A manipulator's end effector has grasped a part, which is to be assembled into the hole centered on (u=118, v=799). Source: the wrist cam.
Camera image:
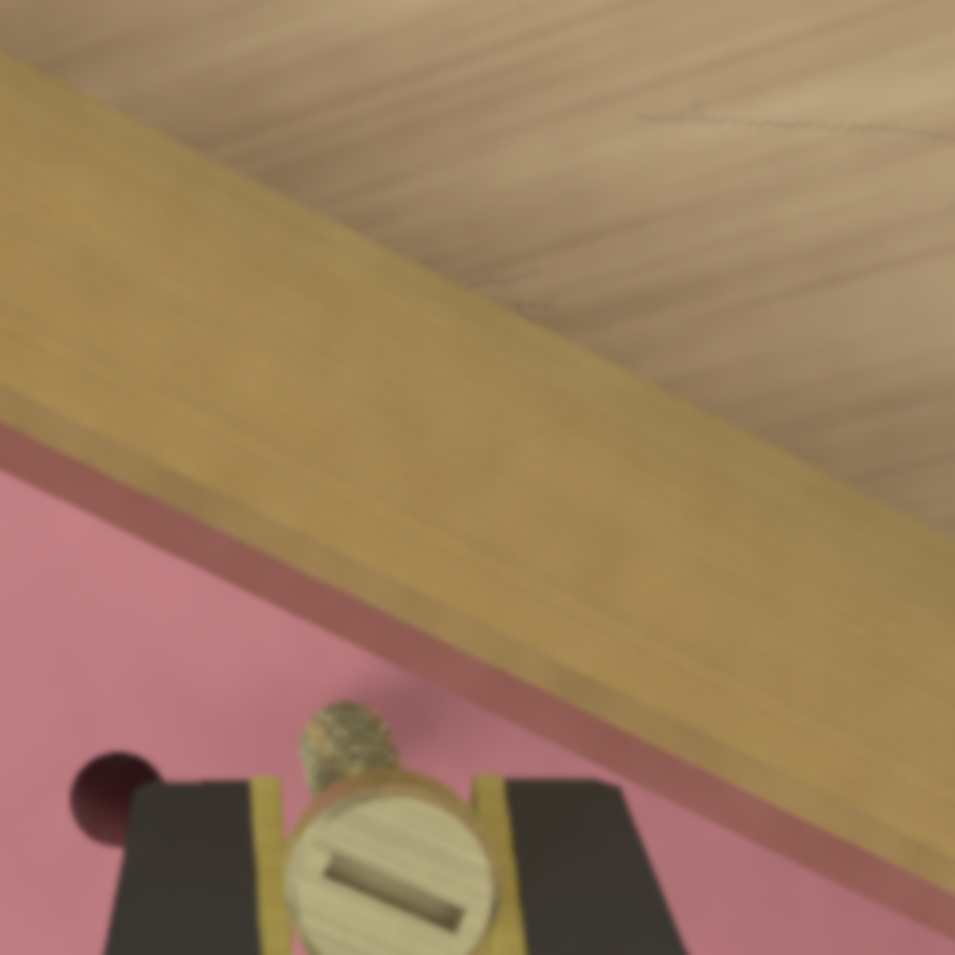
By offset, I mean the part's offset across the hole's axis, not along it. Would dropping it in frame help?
Yes

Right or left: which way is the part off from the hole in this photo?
It's off to the right.

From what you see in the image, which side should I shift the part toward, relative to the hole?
The left
